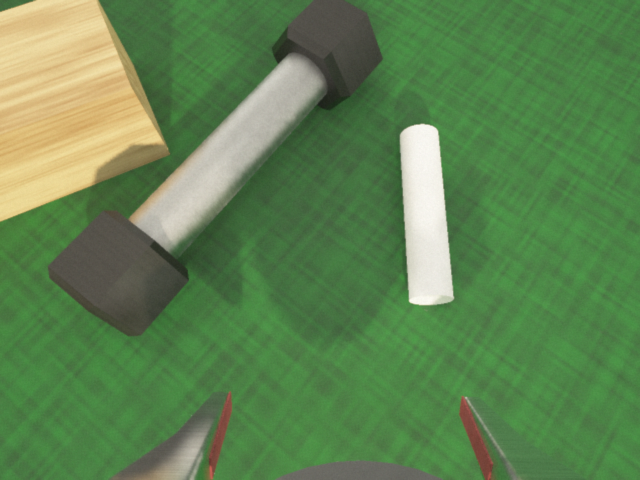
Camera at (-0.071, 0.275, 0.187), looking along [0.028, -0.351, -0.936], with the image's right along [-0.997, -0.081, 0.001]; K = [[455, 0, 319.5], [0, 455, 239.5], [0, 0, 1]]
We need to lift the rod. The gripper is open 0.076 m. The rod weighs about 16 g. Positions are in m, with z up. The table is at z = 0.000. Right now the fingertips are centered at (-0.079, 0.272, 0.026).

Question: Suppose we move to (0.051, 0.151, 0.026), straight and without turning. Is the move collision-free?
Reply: No

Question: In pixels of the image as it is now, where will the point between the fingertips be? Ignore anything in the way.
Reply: (63, 82)

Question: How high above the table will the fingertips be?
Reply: 0.026 m

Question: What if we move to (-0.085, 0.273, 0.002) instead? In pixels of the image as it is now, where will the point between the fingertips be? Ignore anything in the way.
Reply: (358, 409)

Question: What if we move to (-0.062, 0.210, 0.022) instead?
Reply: (311, 231)
